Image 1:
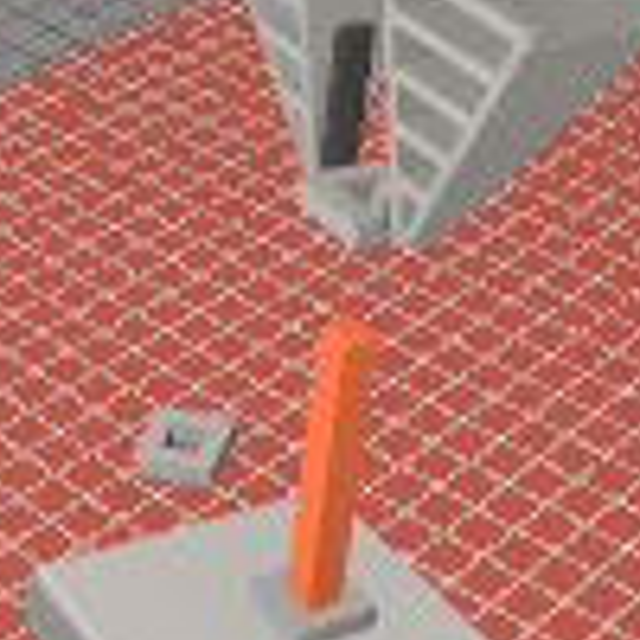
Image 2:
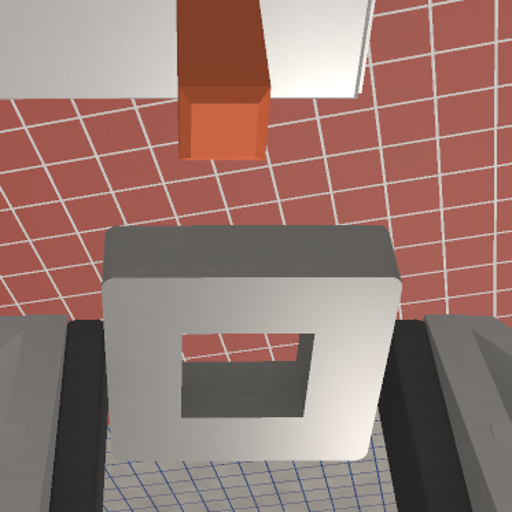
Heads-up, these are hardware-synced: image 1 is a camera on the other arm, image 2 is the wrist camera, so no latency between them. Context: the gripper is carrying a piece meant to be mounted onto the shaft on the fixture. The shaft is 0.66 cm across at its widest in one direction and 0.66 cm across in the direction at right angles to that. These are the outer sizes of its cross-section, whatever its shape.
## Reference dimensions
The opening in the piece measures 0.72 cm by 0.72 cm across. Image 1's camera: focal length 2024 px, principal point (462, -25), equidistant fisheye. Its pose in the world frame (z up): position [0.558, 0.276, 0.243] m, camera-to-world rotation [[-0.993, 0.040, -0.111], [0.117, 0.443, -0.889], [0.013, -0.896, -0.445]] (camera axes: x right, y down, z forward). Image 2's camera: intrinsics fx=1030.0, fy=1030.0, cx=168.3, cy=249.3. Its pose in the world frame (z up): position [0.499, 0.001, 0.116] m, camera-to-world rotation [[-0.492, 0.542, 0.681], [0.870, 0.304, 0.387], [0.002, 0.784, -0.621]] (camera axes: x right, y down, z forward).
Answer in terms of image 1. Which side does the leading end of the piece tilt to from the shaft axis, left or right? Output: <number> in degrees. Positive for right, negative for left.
0

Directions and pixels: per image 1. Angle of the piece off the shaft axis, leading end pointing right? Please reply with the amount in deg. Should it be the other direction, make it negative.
0

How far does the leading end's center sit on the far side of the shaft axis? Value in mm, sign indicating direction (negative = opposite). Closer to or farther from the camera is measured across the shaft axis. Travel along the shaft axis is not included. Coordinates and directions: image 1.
-0.2

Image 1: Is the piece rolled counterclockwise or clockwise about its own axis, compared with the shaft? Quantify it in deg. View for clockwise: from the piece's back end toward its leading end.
0°
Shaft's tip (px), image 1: (350, 327)
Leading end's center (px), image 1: (366, 217)
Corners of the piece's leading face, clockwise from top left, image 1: (293, 202), (380, 185), (440, 232), (352, 251)
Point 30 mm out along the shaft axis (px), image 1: (375, 149)
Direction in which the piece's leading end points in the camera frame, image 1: [-0.15, 0.92, 0.35]
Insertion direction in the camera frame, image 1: [-0.14, 0.92, 0.35]
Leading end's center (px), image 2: (240, 321)
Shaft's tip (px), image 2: (224, 131)
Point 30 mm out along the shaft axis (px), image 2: (248, 474)
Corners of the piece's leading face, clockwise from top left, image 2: (104, 222), (390, 221), (355, 404), (114, 405)
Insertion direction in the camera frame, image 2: [0.00, -0.67, 0.74]
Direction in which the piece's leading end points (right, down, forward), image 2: [-0.01, -0.67, 0.74]
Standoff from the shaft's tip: 19.1 mm
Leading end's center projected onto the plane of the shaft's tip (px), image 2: (226, 131)
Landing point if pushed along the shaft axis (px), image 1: (351, 328)
